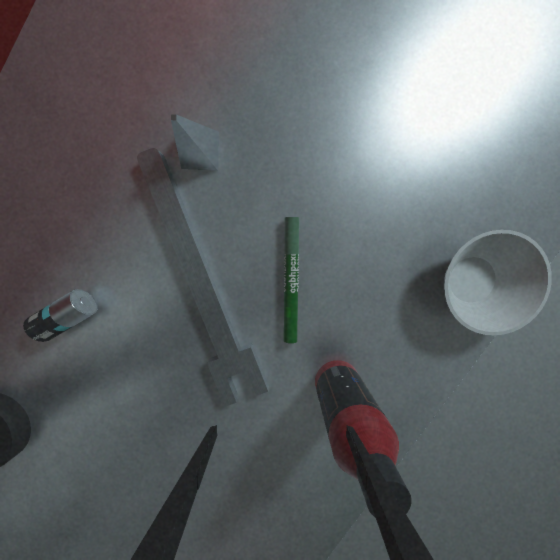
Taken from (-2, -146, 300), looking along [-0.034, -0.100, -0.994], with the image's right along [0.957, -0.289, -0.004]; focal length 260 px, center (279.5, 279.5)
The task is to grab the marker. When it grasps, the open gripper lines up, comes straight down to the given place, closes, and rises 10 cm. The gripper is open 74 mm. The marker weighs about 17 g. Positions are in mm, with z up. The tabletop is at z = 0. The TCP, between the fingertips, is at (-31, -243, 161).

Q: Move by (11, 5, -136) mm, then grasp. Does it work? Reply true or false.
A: false

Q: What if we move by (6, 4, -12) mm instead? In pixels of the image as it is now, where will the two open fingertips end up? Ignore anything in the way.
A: (229, 408) and (349, 408)

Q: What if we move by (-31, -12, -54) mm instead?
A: (201, 407) and (295, 407)

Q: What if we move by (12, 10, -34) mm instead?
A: (240, 379) and (346, 379)

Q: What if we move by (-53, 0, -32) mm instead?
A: (157, 419) and (262, 419)

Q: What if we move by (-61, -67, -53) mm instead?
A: (187, 479) and (278, 479)

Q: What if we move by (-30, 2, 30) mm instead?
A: (138, 487) and (298, 488)

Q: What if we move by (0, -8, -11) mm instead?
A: (225, 430) and (345, 430)

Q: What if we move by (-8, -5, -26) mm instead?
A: (217, 413) and (327, 413)
